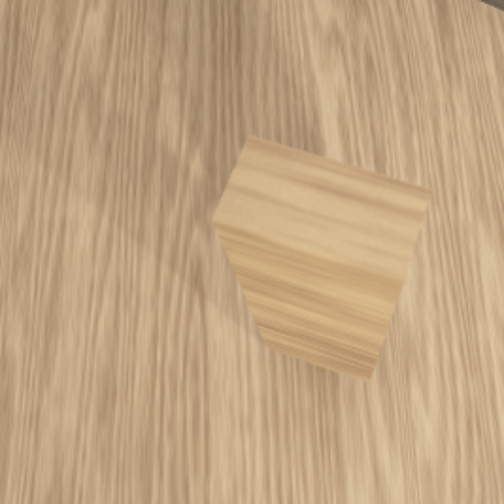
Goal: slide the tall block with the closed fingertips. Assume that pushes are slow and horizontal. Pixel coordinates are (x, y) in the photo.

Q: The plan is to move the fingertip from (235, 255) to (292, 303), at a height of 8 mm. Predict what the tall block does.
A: It slides along with almost no turn.
